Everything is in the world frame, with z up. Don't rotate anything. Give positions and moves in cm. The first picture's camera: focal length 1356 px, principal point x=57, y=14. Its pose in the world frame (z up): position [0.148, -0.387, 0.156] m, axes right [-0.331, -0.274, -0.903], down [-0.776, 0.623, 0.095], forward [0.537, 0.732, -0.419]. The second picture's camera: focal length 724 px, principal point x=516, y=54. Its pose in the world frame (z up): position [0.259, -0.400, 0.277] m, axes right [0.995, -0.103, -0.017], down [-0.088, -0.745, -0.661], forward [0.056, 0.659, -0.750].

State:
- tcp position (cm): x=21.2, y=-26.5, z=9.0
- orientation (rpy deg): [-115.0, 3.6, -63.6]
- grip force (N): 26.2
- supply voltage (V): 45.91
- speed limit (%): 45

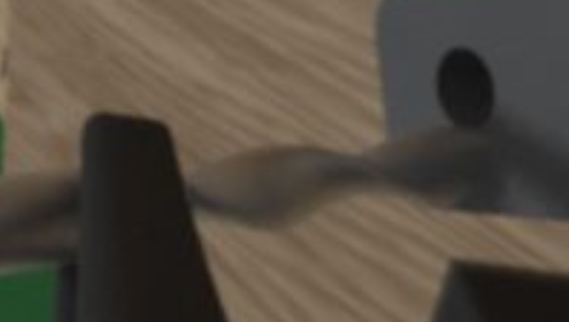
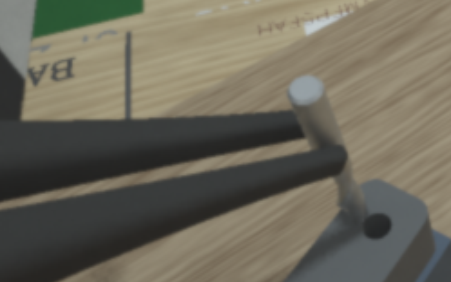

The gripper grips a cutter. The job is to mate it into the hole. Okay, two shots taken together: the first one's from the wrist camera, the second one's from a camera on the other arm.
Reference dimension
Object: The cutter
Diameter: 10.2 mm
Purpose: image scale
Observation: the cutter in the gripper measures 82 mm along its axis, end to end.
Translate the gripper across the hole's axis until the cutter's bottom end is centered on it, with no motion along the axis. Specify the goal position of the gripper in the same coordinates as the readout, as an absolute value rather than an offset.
x=22.0, y=-27.0, z=9.0

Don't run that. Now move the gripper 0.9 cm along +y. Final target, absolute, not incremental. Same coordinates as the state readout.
x=21.2, y=-25.6, z=9.0
